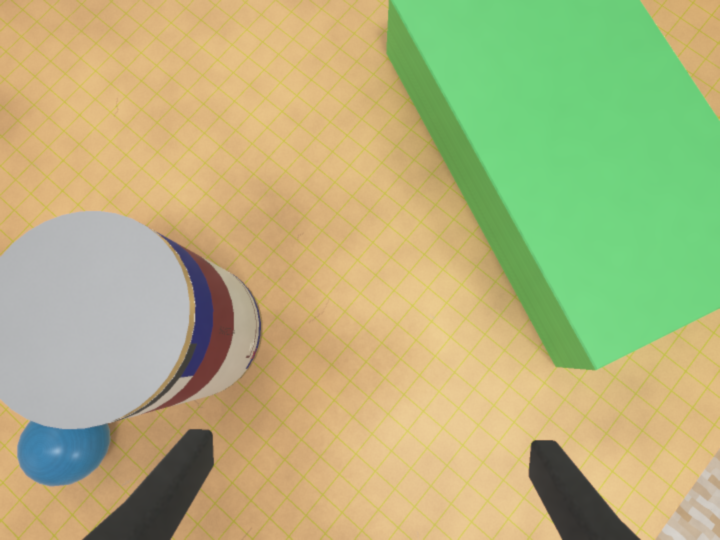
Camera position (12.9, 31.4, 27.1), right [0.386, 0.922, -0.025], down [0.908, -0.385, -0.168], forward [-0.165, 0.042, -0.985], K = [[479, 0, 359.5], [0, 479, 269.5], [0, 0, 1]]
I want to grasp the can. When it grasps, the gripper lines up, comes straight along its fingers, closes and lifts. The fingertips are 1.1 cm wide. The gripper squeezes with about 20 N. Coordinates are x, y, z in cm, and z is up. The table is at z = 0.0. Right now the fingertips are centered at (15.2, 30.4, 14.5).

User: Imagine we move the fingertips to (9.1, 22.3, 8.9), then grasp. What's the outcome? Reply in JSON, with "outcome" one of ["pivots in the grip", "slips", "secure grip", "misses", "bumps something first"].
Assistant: {"outcome": "secure grip"}

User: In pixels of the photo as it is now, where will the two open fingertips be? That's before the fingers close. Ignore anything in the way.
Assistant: (10, 347) and (215, 352)

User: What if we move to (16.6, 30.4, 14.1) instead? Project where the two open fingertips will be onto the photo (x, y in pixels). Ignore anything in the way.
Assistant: (236, 498) and (549, 509)

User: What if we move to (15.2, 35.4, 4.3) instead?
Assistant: (386, 362) and (557, 366)
